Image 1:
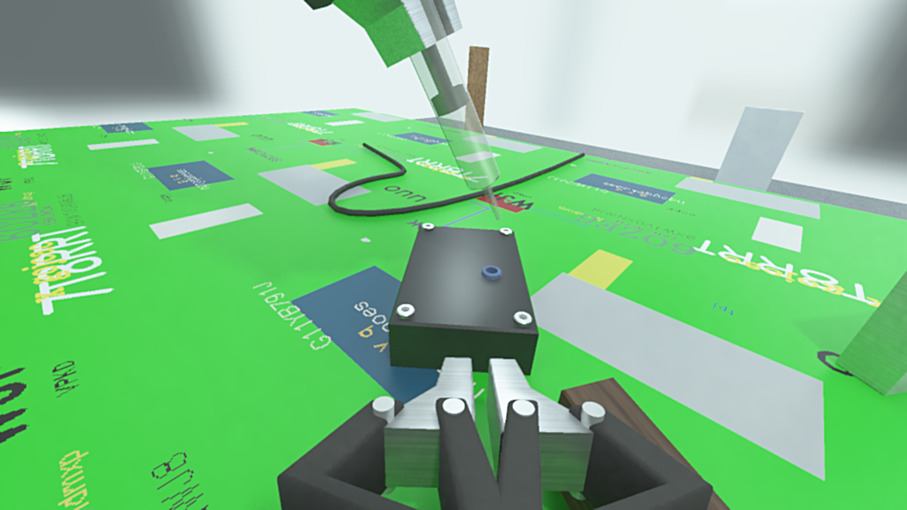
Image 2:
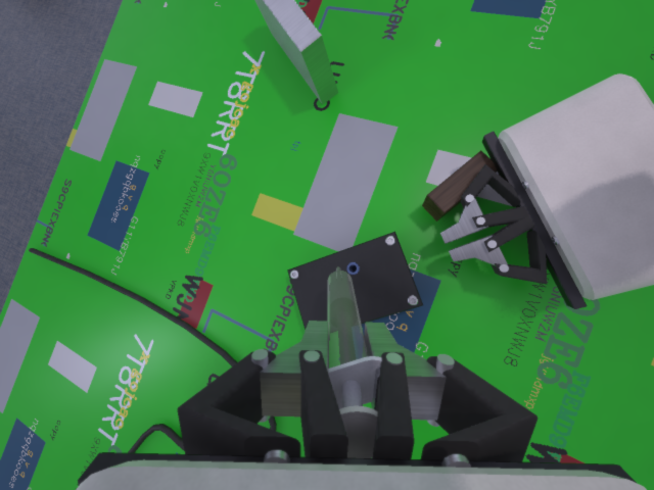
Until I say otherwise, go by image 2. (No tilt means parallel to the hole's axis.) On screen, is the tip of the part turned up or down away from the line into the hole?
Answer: up
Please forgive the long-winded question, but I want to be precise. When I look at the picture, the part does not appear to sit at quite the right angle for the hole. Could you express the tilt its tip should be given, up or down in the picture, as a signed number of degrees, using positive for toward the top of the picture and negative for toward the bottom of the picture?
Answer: -23.2°
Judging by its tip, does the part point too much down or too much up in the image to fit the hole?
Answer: up
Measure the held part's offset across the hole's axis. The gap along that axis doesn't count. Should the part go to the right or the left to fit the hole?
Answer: It should go to the right.
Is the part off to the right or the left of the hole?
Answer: It's off to the left.
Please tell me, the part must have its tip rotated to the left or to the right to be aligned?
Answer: To the right.
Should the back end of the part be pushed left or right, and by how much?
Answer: Left, 12.5°
